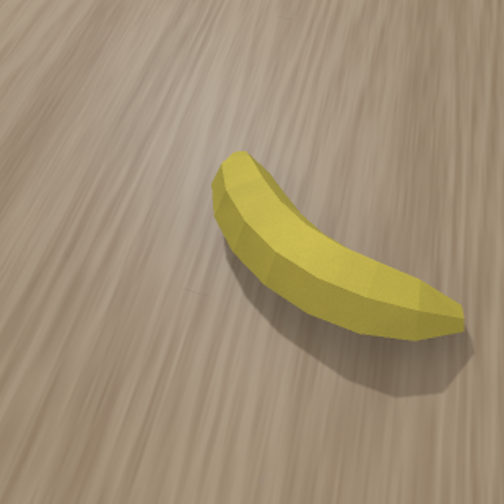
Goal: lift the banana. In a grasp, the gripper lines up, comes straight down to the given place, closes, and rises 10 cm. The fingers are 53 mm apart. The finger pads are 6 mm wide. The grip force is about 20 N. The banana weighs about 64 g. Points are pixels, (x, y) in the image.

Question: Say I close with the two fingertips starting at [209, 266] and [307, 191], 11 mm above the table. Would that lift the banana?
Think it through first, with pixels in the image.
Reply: Way in: clear.
The fingers overlap it by 17 mm from their tips.
Width at the pads: 32 mm
Once gripped, the pads press on it about 15° from head-on.
Weight: about 64 g
Center of mass: [305, 250], 23 mm horizontally from the middle of where it's gripped
The pads can hold that.
Answer: Yes
